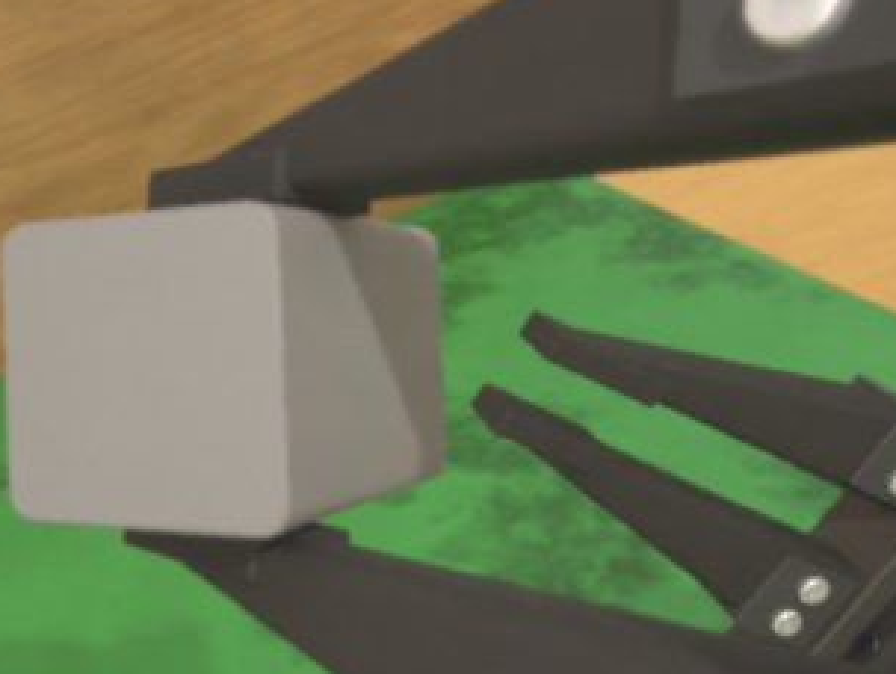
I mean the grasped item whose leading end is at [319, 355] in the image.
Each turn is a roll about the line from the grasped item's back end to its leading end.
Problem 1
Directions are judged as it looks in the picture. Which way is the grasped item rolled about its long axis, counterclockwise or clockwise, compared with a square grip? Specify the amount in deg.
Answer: 5° counterclockwise
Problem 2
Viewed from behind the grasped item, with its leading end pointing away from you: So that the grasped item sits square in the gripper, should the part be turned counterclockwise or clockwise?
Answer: clockwise
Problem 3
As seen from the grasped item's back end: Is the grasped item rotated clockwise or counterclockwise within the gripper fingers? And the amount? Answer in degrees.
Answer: 5° counterclockwise
